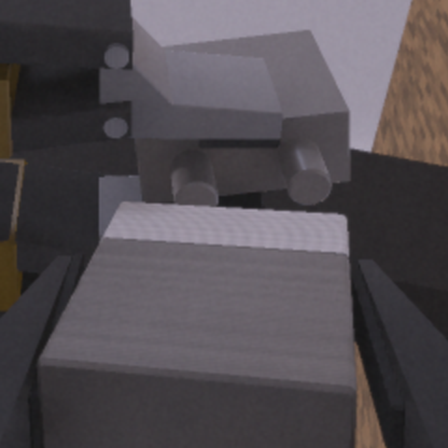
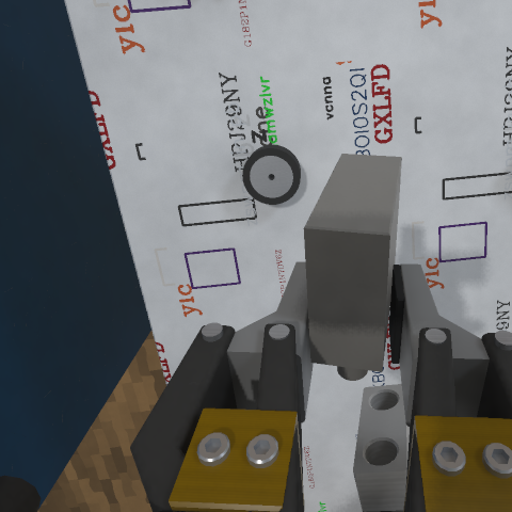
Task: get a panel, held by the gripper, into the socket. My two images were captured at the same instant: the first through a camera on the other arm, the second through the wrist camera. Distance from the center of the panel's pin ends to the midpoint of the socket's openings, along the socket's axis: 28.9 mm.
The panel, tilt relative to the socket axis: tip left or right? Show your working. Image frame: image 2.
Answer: Tip at [358, 341]
50 mm back along its center line: [361, 193]
If it were straight, that would be at [324, 183]
The difference has a component of 32.4 px right
At about 3.76 px/mm, that's 32.4 / 3.76 = 8.6 mm
Its back end leans asin(8.6 / 50) = 10° that way, so its tip points left
=> left
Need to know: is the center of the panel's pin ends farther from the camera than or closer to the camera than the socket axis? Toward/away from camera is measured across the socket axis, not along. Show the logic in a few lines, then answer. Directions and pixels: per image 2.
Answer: Image 2: tip at [358, 341], socket at [382, 423]
Image 1: tip at [253, 195], socket at [230, 250]
Let g be the gap along the axis, d the offset away from image 2's camera, and s the offset to the right in image 2
s ≈ -2.1 mm
In image 2 it looks 23.8 mm out along the axis: 0.77 g + 0.63 d + 0.01 s = 23.8
In image 1 it looks 2.2 mm across the axis (right is positive): 1.0 d = 2.2
Solving: g = 29.1 mm, d = 2.2 mm
=> farther
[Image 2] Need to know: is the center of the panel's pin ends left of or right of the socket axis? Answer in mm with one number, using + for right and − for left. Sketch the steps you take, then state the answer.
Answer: Tip at [358, 341], socket at [382, 423]
Gap along the axis ≈ 28.9 mm
Pushed straight in, it lands at [375, 419]
Its miss has a component of 6.5 px left
Scale that way ≈ 3.11 px/mm
Offset = 6.5 / 3.11 = 2.1 mm
=> -2.1
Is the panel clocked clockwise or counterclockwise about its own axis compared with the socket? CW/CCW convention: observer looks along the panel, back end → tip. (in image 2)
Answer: clockwise
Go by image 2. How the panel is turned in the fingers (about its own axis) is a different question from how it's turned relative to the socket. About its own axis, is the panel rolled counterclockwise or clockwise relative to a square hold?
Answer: clockwise
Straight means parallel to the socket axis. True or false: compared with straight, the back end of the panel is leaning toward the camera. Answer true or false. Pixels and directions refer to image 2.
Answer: true
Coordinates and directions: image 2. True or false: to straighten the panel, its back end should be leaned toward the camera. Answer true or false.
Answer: false
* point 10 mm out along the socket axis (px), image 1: [235, 224]
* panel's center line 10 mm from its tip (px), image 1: [246, 166]
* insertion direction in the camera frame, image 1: [-0.18, 0.22, -0.96]
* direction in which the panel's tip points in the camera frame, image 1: [0.05, 0.43, -0.90]
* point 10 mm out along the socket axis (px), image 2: [376, 396]
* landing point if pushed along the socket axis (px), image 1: [240, 264]
